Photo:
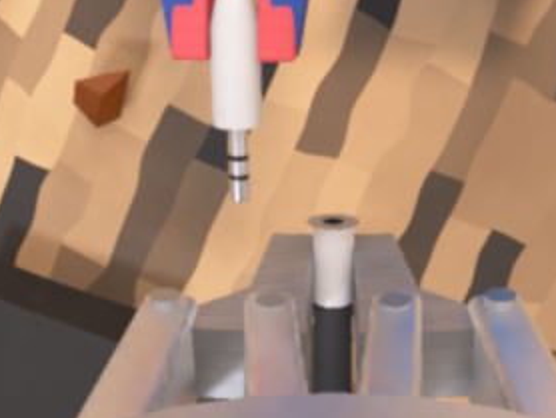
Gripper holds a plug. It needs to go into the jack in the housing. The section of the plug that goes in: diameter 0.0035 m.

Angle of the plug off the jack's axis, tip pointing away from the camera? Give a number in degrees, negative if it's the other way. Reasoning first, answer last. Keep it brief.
If it were straight, the plug would be seen about 74° from end-on
It's seen about 72° from end-on
Its rear end leans 74 - 72 = 2° toward the camera, so its tip points away from the camera
Final answer: 2
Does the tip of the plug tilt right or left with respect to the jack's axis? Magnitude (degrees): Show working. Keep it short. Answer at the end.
Tip at (240, 200)
30 mm back along its center line: (235, 32)
If it were straight, that would be at (238, 31)
The difference has a component of 3.2 px left
At about 5.83 px/mm, that's 3.2 / 5.83 = 0.5 mm
Its rear end leans asin(0.5 / 30) = 1° that way, so its tip points right
Final answer: right, 1 deg
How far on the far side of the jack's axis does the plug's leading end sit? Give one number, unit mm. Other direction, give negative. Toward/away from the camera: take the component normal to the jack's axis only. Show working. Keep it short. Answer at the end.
Tip at (240, 200), jack at (333, 221)
Gap along the axis ≈ 3.1 mm
Pushed straight in, it lands at (240, 217)
Its miss has a component of 4.6 px away from the camera
Scale that way ≈ 1.69 px/mm
Offset = 4.6 / 1.69 = 2.7 mm
Final answer: 2.7
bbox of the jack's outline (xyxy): [322, 218, 343, 224]
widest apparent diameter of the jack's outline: 22 px
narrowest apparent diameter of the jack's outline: 6 px
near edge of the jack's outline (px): (333, 224)
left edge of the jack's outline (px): (322, 221)
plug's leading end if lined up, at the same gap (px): (333, 204)
